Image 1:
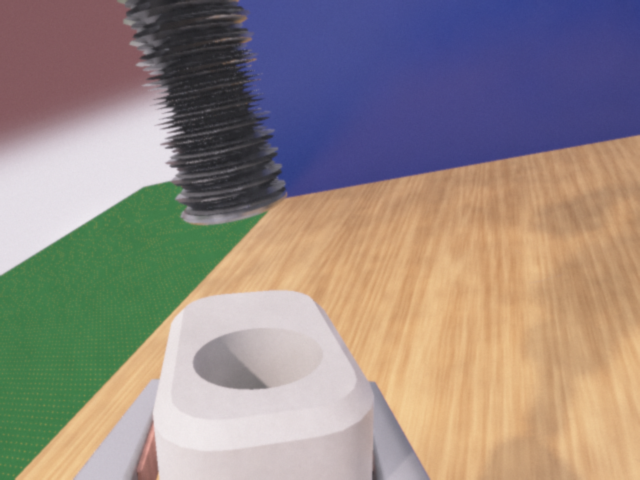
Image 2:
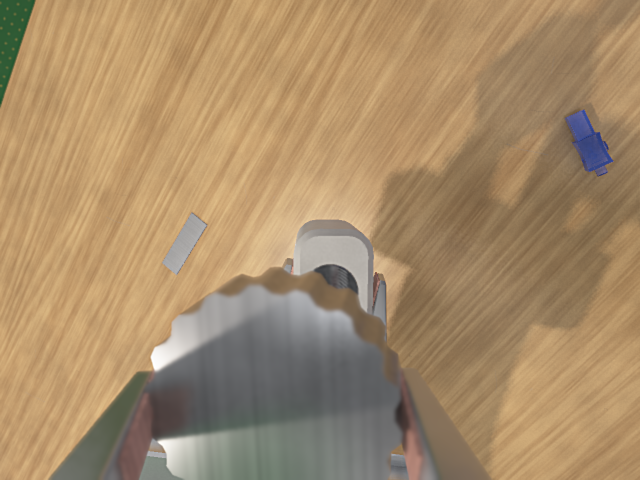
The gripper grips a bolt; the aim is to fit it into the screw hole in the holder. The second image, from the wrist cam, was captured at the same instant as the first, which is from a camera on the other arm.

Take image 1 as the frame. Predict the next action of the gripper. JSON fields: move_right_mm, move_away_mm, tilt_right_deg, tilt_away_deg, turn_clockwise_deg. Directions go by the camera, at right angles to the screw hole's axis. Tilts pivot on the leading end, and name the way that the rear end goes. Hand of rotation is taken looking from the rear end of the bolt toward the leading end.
{"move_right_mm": 2.2, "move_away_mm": -11.1, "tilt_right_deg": 11, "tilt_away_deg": 4, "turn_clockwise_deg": 0}
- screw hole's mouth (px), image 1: (258, 354)
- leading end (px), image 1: (236, 207)
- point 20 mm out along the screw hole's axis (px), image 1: (253, 206)
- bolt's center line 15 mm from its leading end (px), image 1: (209, 102)
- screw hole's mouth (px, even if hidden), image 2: (332, 312)
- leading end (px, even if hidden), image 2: (331, 290)
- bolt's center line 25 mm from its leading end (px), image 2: (316, 319)
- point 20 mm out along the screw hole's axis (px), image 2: (336, 330)
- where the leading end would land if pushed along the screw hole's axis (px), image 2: (328, 277)
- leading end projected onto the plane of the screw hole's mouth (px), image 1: (241, 322)
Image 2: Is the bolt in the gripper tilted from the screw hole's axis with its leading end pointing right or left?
right
